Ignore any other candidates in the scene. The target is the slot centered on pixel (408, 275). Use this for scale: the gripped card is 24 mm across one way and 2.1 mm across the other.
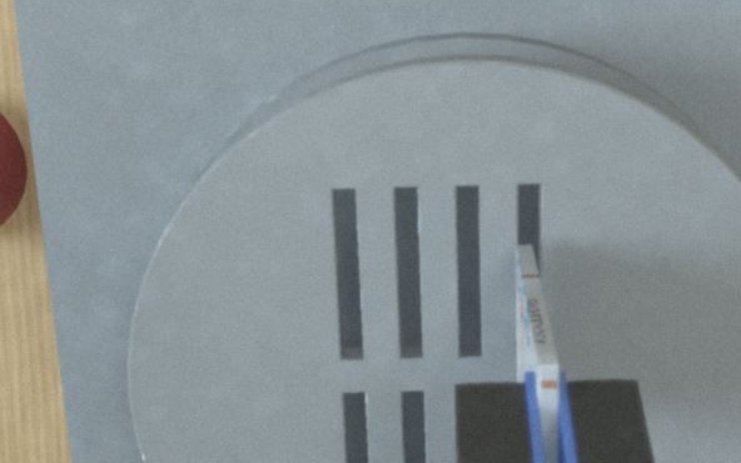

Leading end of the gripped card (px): [524, 327]
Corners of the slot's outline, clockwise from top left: [394, 188], [417, 187], [422, 358], [400, 359]
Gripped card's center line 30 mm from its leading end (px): [546, 456]
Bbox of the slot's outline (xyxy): [394, 187, 422, 359]
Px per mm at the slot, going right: 7.4
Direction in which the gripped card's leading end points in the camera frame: [0.00, -0.27, 0.96]
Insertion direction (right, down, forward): [0.00, -0.27, 0.96]
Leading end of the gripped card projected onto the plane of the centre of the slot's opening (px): [523, 320]

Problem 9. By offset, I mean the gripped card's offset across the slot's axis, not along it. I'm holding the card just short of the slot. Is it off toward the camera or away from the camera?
It's off away from the camera.

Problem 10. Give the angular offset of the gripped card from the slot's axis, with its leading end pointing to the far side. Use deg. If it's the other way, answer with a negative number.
0

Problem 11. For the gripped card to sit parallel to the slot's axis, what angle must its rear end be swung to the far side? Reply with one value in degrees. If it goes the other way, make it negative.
0

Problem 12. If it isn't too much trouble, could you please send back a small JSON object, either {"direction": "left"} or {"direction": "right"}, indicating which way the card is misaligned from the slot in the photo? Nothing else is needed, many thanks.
{"direction": "right"}

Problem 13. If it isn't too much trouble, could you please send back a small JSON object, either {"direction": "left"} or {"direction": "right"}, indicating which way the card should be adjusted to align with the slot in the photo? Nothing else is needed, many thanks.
{"direction": "left"}
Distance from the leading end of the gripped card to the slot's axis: 16.9 mm
